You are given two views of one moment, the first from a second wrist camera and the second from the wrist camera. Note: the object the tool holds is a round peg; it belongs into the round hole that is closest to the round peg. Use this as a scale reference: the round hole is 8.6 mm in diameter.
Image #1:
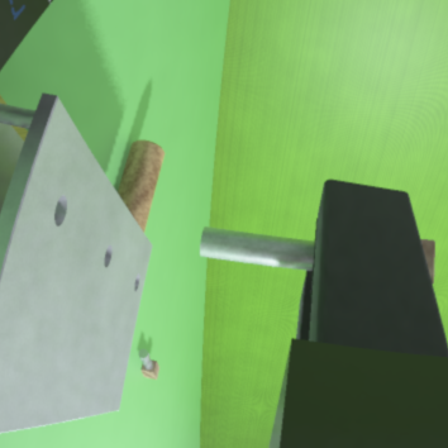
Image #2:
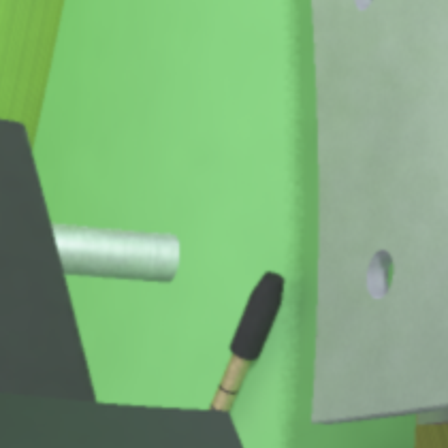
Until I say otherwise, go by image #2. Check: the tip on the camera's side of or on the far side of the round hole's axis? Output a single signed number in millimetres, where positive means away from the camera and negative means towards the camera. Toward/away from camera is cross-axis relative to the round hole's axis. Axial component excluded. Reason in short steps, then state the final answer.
Image #2: tip at [170, 258], round hole at [379, 274]
Image #1: tip at [202, 241], round hole at [60, 210]
Let g be the gap along the axis, d the offset away from image #2's camera, and s the offset downward in image #2
s ≈ 1.0 mm
In image #2 it looks 33.6 mm out along the axis: 0.83 g + 0.55 d = 33.6
In image #1 it looks -0.1 mm across the axis (down is positive): -0.89 d - 0.45 s = -0.1
Solving: g = 40.7 mm, d = -0.4 mm
So: -0.4
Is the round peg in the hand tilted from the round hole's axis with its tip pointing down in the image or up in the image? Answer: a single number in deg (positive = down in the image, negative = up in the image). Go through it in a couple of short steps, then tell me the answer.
Tip at [170, 258]
10 mm back along its center line: [111, 253]
If it were straight, that would be at [112, 251]
The difference has a component of 2.8 px down in the image
At about 6.33 px/mm, that's 2.8 / 6.33 = 0.4 mm
Its back end leans asin(0.4 / 10) = 2° that way, so its tip points up in the image
So: -2
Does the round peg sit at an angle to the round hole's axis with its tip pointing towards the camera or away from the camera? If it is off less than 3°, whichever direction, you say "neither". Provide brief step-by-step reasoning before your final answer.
If it were straight, the round peg would be seen about 69° from end-on
It's seen about 70° from end-on
Its back end leans 70 - 69 = 1° away from the camera, so its tip points towards the camera
So: neither
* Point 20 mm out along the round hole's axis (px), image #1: [128, 226]
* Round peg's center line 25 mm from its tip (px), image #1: [298, 254]
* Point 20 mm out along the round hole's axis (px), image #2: [282, 264]
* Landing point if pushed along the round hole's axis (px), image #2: [380, 280]
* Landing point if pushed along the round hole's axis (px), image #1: [59, 210]
